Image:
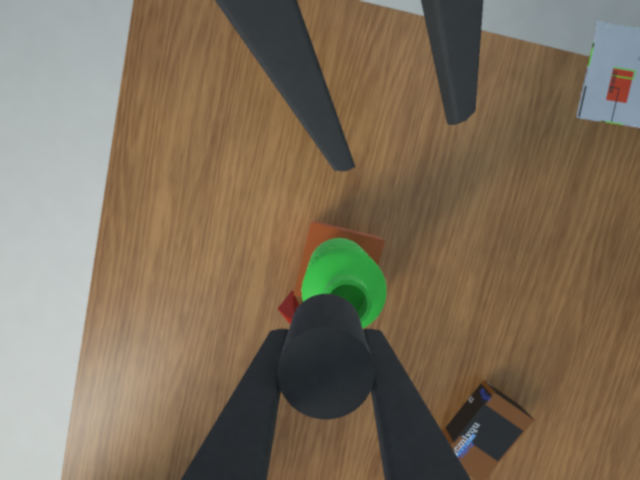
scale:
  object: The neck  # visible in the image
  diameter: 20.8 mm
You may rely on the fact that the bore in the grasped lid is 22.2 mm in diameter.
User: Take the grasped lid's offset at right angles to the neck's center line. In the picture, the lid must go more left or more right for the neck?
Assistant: More right
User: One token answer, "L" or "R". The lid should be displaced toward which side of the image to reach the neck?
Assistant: R
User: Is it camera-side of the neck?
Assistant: No.
